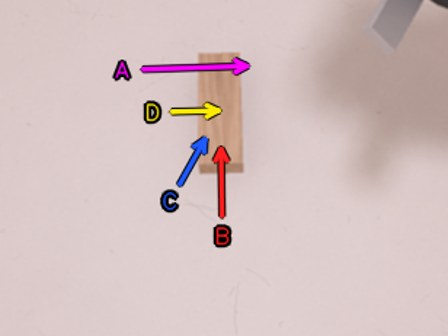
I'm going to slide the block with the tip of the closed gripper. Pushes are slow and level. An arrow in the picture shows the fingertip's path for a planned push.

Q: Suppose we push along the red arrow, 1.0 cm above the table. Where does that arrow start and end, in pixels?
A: From (222, 215) to (221, 149)

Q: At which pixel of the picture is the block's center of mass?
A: (220, 112)

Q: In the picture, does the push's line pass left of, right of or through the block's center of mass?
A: Through it

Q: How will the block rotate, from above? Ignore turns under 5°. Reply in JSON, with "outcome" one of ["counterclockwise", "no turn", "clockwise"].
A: {"outcome": "no turn"}
